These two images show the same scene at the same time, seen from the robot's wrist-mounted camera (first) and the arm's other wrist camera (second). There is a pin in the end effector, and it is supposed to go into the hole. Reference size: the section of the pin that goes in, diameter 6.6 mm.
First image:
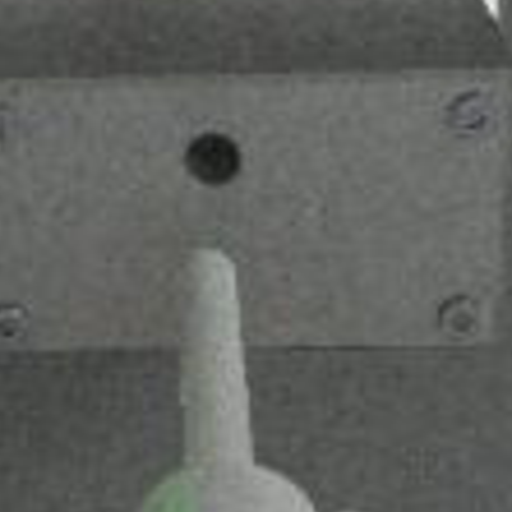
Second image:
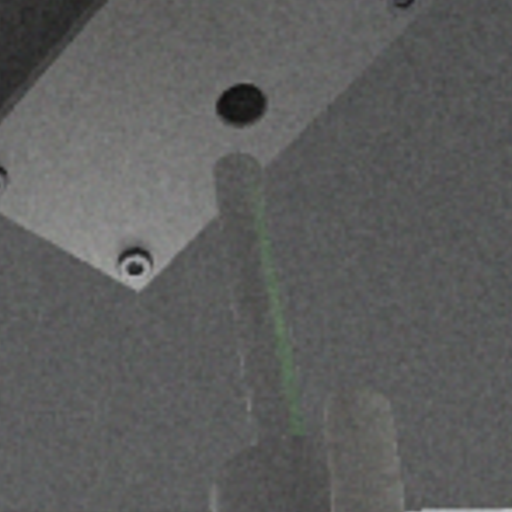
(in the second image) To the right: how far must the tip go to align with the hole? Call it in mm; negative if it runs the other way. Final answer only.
2.6

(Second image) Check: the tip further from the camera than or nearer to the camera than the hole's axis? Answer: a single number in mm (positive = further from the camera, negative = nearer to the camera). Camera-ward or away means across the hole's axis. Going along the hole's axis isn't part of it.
-5.0

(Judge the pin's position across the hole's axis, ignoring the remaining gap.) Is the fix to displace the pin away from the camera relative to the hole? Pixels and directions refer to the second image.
Yes
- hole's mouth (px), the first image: (212, 161)
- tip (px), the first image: (206, 274)
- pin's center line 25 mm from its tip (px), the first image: (213, 375)
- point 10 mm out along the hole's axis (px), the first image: (214, 192)
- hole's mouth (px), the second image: (242, 105)
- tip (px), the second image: (236, 172)
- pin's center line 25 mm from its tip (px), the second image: (257, 295)
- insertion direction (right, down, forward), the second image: [-0.06, -0.66, 0.75]
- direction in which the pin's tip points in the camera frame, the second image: [-0.05, -0.67, 0.74]
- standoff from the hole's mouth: 21.8 mm
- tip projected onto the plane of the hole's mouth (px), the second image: (218, 81)
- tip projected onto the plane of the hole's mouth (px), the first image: (203, 201)

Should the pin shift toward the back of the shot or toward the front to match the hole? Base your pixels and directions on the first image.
Toward the front

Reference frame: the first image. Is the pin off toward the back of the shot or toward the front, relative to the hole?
Toward the back

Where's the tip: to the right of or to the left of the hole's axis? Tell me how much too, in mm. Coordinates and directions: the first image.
1.4 mm left

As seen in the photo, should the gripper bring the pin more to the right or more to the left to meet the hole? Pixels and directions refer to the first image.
It should bring it more to the right.
